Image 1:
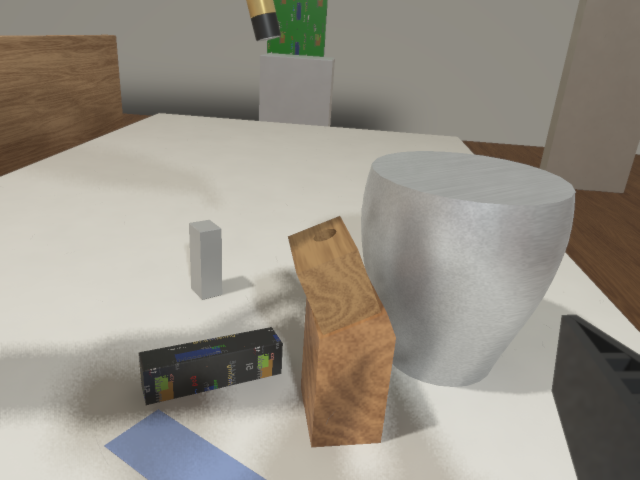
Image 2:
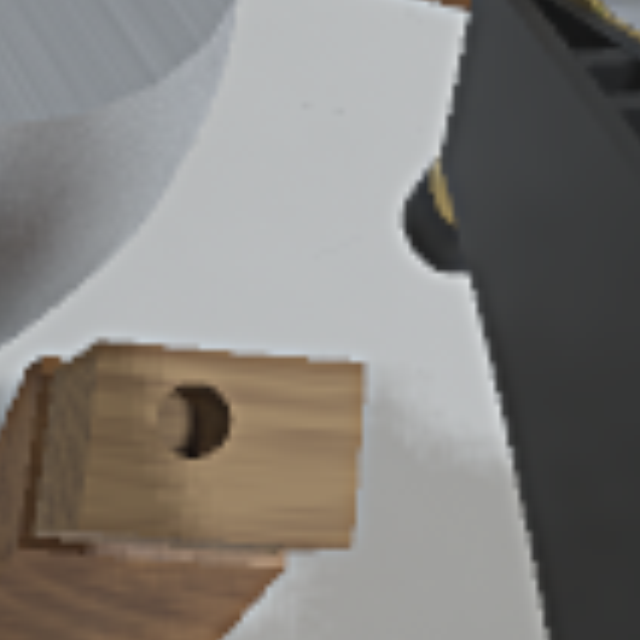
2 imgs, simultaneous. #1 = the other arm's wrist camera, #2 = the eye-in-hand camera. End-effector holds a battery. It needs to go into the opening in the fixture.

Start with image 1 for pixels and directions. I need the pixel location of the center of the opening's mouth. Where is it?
(324, 235)

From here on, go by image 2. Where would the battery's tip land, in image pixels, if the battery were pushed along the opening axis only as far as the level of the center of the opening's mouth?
(188, 366)

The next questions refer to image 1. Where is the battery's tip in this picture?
(268, 38)

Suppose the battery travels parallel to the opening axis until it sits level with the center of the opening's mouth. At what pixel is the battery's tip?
(339, 227)

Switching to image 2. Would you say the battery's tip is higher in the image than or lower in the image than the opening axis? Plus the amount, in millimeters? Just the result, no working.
Higher, 7.8 mm

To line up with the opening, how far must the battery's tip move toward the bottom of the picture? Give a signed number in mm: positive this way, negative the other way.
+7.8

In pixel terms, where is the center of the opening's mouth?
(194, 420)

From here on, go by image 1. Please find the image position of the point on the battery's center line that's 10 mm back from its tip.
(262, 12)

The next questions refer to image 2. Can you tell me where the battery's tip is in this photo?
(453, 224)

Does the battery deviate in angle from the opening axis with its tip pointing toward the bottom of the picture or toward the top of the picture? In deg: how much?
Down, 9.9°

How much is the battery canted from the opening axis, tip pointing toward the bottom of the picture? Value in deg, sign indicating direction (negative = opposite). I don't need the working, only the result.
+9.9

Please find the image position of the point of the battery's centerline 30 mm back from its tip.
(576, 72)

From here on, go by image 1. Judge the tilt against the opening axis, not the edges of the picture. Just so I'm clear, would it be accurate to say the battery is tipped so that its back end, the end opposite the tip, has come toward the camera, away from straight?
No

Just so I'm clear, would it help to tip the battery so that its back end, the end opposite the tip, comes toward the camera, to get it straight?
Yes
